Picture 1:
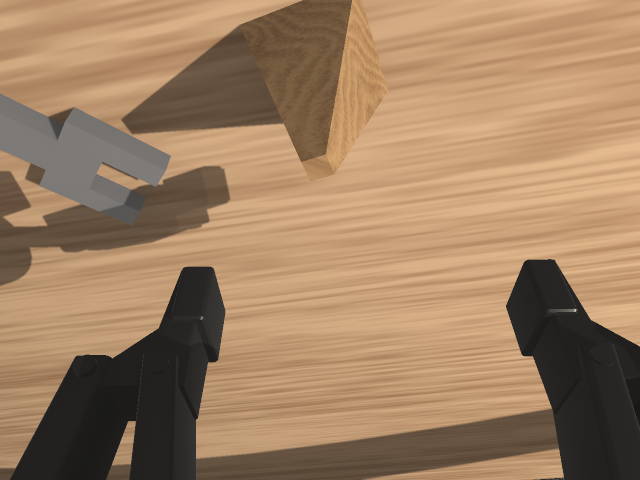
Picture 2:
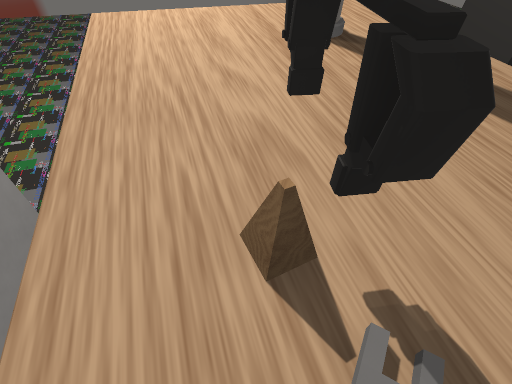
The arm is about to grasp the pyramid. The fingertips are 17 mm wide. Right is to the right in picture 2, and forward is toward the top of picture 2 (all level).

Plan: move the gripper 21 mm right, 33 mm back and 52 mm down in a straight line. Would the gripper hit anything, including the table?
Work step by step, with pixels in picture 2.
Path of the gripper's tip: (323, 130) to (351, 240)
Height above the table: 87 mm to 35 mm
Nothing is in the way.
Answer: No.
